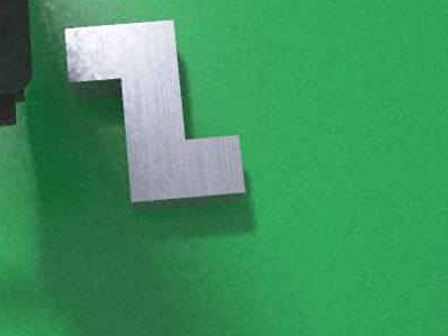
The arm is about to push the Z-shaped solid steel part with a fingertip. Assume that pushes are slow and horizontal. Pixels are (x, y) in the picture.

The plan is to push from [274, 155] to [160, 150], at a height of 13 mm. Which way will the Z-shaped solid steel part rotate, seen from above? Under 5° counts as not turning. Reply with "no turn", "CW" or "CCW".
CW

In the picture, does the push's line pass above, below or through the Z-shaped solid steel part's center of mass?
Below it
